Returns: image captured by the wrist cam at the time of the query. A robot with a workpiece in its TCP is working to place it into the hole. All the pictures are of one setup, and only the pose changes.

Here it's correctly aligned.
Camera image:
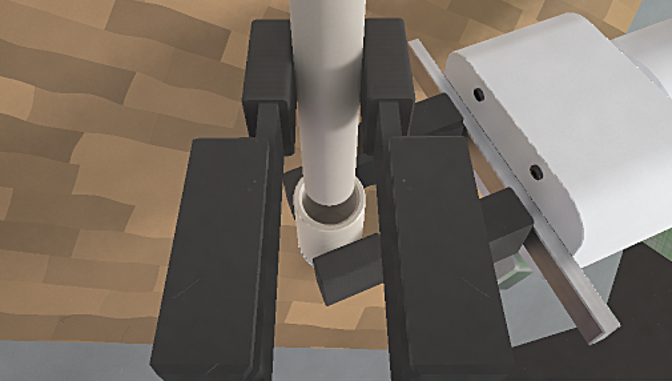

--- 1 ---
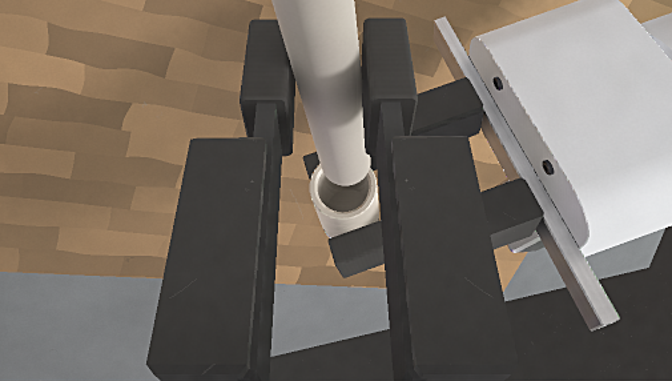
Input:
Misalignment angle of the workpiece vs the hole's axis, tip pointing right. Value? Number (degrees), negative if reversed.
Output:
0

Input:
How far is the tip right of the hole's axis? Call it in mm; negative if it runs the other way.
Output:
3

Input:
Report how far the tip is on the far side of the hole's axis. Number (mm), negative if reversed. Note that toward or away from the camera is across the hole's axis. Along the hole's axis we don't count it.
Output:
1

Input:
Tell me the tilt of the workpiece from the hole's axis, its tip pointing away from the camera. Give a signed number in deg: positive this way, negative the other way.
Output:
0

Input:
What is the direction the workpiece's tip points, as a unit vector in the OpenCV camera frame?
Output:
[0.12, 0.56, 0.82]

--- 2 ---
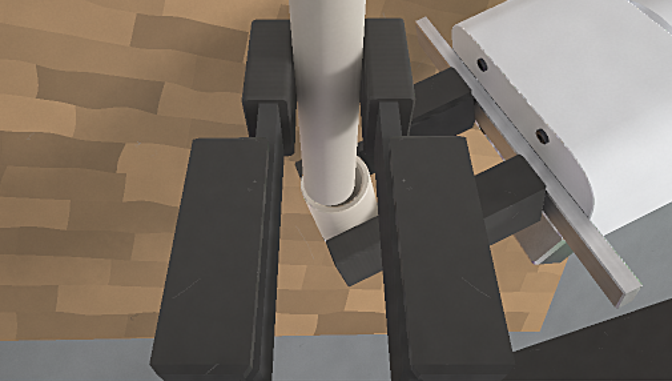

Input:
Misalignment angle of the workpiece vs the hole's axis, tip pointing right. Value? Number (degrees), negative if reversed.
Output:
-10

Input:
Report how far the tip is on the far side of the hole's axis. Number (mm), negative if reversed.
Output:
-6

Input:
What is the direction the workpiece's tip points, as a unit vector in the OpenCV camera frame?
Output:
[0.02, 0.67, 0.74]

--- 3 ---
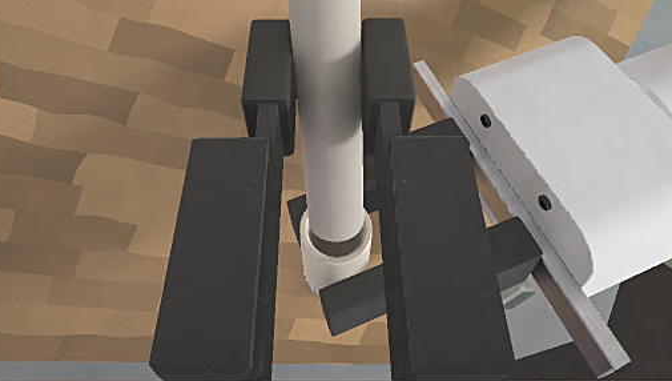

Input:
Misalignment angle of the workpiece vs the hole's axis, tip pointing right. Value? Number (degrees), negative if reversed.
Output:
3

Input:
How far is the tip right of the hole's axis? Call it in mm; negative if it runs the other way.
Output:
0

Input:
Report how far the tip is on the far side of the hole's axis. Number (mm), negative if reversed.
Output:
-6

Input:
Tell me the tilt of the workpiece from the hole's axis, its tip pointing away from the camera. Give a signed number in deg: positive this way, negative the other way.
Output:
-16

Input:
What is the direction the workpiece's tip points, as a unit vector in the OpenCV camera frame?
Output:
[0.06, 0.85, 0.53]

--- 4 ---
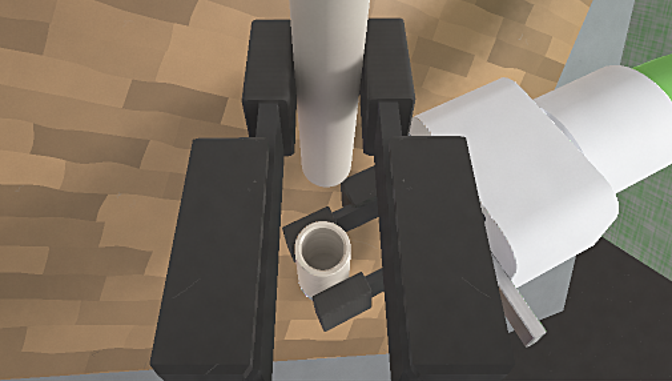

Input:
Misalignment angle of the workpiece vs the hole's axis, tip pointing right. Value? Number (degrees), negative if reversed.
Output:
-1

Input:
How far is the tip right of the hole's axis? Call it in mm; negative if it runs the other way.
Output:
2

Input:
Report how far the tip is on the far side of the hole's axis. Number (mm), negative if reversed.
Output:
-1

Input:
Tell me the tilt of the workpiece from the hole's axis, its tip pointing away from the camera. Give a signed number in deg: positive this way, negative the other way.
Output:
7

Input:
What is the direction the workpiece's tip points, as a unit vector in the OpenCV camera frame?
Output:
[0.01, 0.57, 0.82]

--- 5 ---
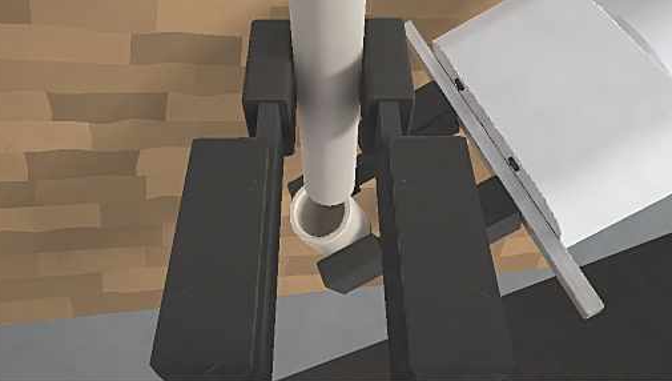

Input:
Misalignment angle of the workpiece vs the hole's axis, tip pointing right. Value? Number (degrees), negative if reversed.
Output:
-16

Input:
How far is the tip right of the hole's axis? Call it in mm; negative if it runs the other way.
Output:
11

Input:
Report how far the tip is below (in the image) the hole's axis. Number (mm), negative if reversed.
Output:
0

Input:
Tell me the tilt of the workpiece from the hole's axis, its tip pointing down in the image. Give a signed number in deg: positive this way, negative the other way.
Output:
10

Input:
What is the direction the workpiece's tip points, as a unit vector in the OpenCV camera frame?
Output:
[0.02, 0.67, 0.74]

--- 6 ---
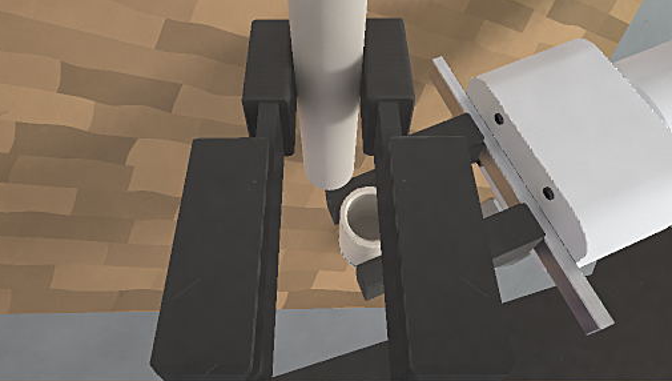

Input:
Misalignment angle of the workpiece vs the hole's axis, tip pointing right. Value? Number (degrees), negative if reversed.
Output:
0

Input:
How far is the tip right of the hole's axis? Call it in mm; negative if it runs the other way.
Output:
-15

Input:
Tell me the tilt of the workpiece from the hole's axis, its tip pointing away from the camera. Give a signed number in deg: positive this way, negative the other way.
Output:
0

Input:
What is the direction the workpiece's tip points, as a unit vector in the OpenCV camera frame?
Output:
[0.02, 0.59, 0.81]

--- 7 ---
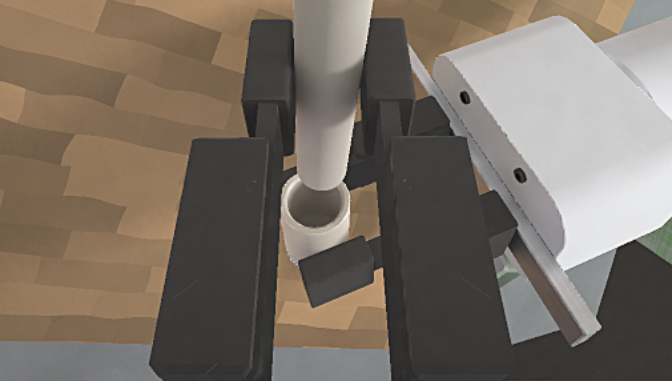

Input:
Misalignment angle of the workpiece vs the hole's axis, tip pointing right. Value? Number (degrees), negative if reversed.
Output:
-2

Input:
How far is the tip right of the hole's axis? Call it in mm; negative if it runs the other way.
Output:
3

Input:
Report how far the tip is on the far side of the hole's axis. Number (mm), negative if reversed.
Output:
5

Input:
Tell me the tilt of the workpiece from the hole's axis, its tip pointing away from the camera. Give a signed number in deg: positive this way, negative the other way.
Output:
6

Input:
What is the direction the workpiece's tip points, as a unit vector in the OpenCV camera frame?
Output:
[-0.02, 0.59, 0.81]
